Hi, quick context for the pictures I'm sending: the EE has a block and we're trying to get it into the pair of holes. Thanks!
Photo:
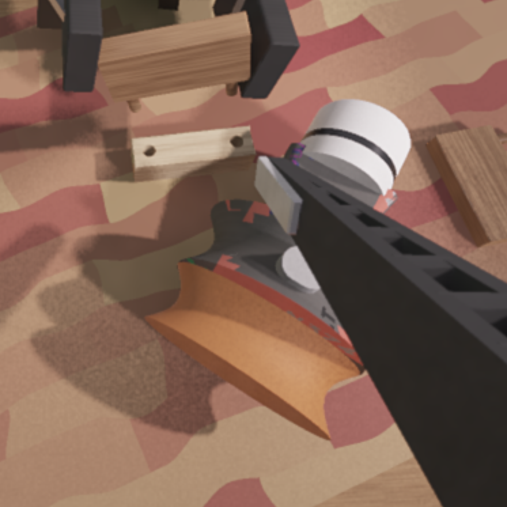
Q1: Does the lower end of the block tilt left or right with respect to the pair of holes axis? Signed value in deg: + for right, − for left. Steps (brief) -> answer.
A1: Lower end at (183, 100)
30 mm back along its center line: (172, 48)
If it were straight, that would be at (191, 45)
The difference has a component of 18.6 px left
At about 3.46 px/mm, that's 18.6 / 3.46 = 5.4 mm
Its top leans asin(5.4 / 30) = 10° that way, so its lower end points right
Final answer: 10
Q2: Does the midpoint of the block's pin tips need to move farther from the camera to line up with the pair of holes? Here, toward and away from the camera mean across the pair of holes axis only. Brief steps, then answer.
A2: Lower end at (183, 100), pair of holes at (193, 146)
Gap along the axis ≈ 21.1 mm
Pushed straight in, it lands at (178, 130)
Its miss has a component of 13.0 px farther from the camera
Scale that way ≈ 2.34 px/mm
Offset = 13.0 / 2.34 = 5.6 mm
Final answer: no
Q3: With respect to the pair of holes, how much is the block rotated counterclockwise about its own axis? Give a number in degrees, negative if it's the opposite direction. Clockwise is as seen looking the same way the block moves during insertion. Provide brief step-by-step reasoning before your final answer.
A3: Across its lower end, its midline runs from (130, 109) to (237, 91)
Matched to the pair of holes, that would run from (130, 111) to (237, 89)
So it's rolled about 2° clockwise
Final answer: -2
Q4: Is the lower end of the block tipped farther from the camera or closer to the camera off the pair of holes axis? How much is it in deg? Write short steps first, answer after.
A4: Lower end at (183, 100)
30 mm back along its center line: (172, 48)
If it were straight, that would be at (191, 45)
The difference has a component of 5.0 px closer to the camera
At about 2.79 px/mm, that's 5.0 / 2.79 = 1.8 mm
Its top leans asin(1.8 / 30) = 3° that way, so its lower end points farther from the camera
Final answer: farther, 3°
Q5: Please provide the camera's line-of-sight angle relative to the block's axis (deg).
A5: 31°
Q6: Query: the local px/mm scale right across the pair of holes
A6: 2.7
